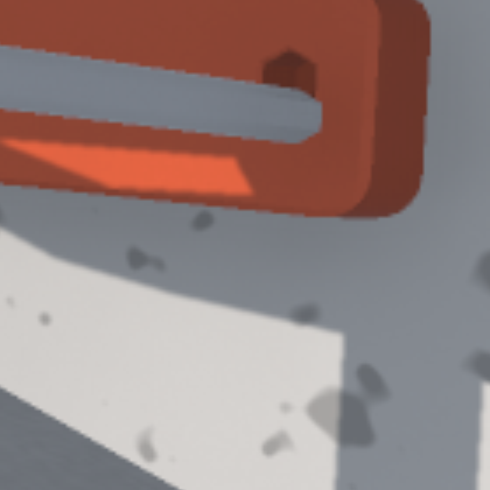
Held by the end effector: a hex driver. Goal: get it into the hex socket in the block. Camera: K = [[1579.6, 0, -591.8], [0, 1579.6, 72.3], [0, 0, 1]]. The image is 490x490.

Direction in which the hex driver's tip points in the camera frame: [0.86, 0.09, 0.50]
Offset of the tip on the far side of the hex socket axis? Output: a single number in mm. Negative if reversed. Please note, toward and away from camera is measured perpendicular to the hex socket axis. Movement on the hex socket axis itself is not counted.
-3
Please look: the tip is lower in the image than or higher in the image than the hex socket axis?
Lower
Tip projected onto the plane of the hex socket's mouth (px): (307, 117)
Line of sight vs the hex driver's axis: 31°
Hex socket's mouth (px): (286, 79)
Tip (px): (299, 117)
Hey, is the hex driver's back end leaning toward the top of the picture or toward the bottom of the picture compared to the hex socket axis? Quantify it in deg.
Up, 2°
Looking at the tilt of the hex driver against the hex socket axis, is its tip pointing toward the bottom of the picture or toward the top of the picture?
Down
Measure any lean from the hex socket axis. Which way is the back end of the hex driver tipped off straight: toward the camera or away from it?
The back end is tipped away from the camera.
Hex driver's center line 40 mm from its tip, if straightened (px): (73, 100)
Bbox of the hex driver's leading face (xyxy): [276, 91, 323, 142]
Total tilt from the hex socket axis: 3°
